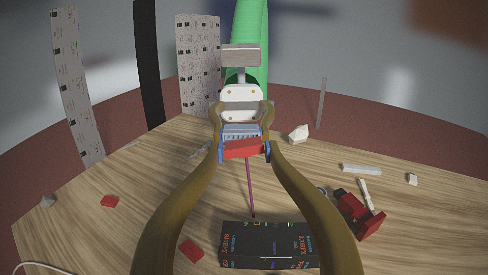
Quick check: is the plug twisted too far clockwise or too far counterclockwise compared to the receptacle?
counterclockwise
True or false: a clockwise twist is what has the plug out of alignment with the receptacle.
False
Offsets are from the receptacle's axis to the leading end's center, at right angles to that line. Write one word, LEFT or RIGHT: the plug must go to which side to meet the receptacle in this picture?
LEFT
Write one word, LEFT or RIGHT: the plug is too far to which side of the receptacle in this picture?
RIGHT
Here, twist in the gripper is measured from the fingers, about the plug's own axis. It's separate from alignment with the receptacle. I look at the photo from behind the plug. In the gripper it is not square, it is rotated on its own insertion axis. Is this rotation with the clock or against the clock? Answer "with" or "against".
against
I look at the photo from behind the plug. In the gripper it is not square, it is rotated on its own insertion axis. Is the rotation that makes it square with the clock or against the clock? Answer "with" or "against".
with
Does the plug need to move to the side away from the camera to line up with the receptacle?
Yes
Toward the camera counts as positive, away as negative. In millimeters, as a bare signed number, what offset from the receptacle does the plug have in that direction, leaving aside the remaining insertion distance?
2
